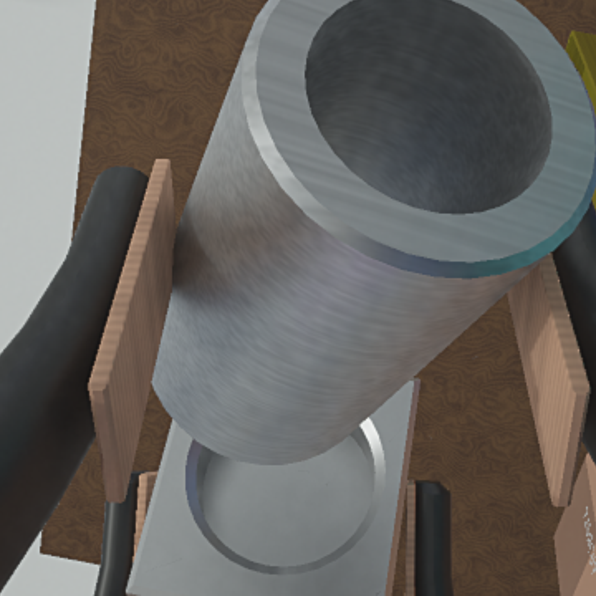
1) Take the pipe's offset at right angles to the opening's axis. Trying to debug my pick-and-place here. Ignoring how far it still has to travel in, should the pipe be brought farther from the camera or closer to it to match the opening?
Farther

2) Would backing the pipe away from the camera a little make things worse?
No

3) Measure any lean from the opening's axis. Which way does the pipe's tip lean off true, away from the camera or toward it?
Away

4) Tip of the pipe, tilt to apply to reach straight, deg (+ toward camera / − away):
7°

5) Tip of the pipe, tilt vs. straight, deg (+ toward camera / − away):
-7°

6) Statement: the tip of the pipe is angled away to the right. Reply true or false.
false
